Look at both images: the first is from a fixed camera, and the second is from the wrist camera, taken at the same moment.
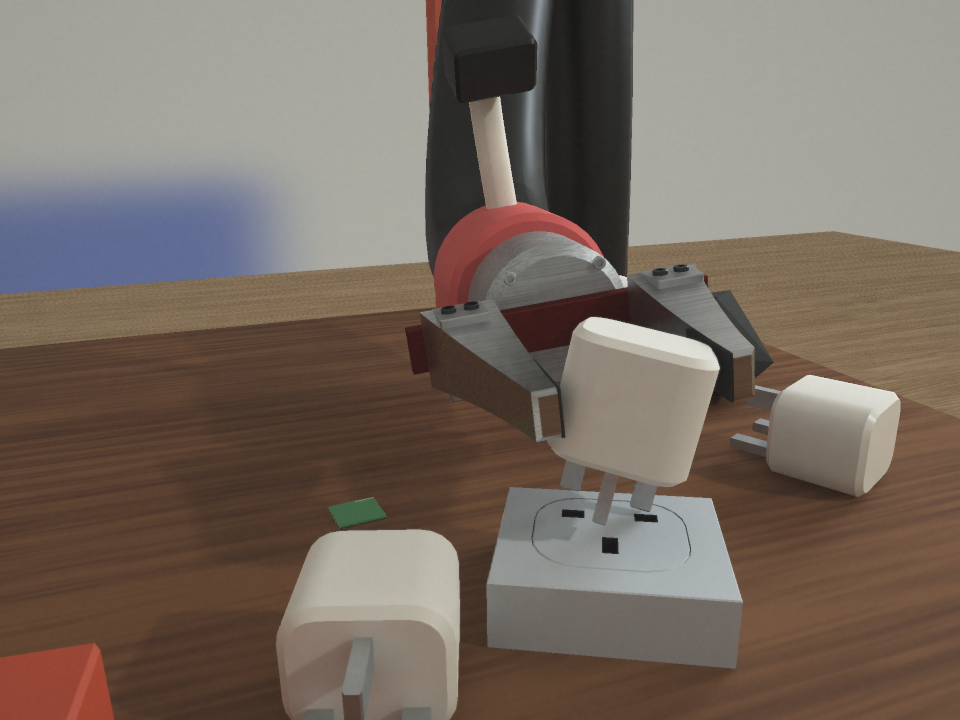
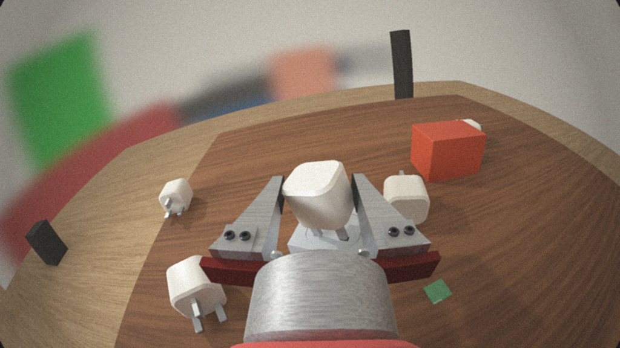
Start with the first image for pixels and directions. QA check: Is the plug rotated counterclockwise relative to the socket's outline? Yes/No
No
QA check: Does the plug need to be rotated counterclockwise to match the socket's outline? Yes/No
Yes
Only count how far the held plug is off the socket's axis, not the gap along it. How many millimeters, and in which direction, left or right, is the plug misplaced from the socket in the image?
2.5 mm, left
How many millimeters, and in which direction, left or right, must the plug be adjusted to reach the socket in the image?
2.5 mm, right
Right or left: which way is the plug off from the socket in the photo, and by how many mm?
Left, 2.5 mm
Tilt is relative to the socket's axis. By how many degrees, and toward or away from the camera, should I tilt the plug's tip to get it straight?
6 degrees, away from the camera.
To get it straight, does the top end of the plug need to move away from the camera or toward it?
Toward
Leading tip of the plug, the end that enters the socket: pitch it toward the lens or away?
Away
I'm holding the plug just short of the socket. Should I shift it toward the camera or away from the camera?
I should shift it toward the camera.
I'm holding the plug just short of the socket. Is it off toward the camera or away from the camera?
It's off away from the camera.
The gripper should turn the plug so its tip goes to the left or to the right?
So the tip goes to the right.
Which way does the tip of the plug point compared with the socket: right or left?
Left
